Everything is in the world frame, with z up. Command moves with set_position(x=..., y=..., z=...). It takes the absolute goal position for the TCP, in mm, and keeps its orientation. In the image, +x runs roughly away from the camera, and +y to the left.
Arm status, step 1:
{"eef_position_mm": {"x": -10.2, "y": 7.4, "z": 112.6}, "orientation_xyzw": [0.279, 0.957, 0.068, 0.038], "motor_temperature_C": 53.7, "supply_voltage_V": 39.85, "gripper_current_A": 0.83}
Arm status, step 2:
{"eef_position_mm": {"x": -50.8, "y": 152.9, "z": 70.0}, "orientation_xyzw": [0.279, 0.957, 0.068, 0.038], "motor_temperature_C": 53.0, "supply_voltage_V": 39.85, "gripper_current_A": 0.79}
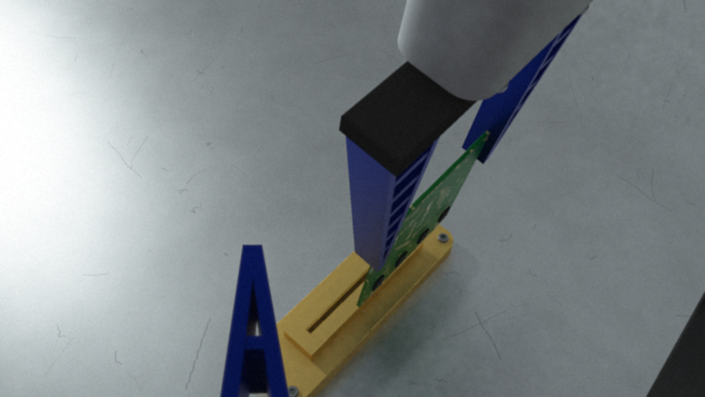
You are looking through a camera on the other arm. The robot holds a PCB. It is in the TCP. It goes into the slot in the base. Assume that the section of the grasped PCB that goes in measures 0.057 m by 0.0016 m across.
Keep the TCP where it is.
set_position(x=-50.8, y=152.9, z=70.0)

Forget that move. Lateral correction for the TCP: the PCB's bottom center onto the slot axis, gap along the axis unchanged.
set_position(x=-61.2, y=170.5, z=70.0)

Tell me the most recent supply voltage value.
39.85 V
